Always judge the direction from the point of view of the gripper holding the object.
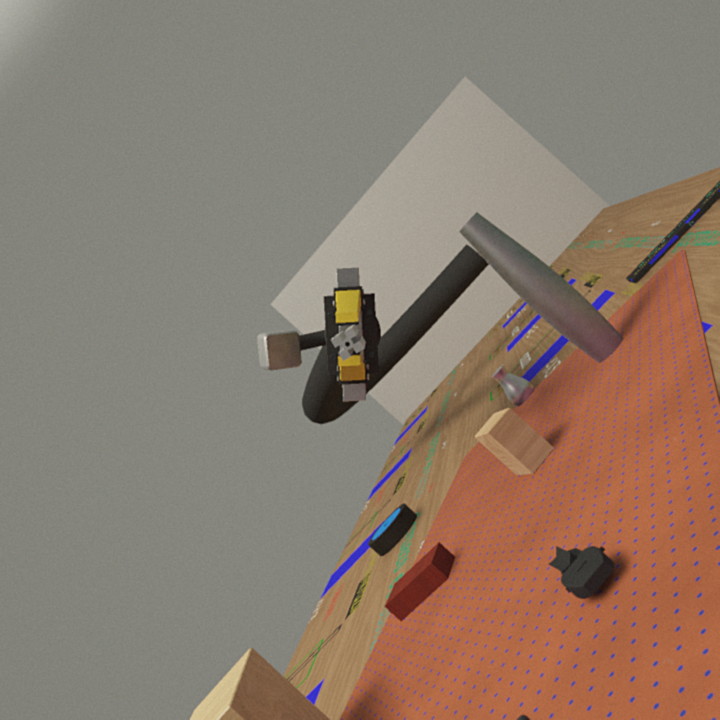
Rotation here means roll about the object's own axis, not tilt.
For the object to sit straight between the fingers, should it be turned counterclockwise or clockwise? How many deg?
27° counterclockwise
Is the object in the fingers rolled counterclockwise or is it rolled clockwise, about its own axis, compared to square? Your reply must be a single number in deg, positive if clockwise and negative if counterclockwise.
27
